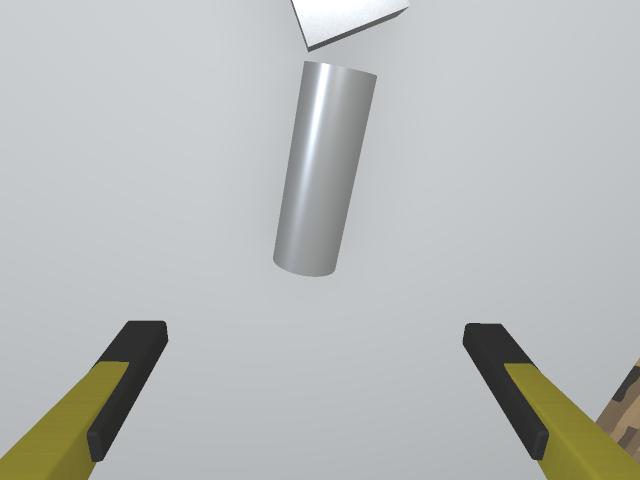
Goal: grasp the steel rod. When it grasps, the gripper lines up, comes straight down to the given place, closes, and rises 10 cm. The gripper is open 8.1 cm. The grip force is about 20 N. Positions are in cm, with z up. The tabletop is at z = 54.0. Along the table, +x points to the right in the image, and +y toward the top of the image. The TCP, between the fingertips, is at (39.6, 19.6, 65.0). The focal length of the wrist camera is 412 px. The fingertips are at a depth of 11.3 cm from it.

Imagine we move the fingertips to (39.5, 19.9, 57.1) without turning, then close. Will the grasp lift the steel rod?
No
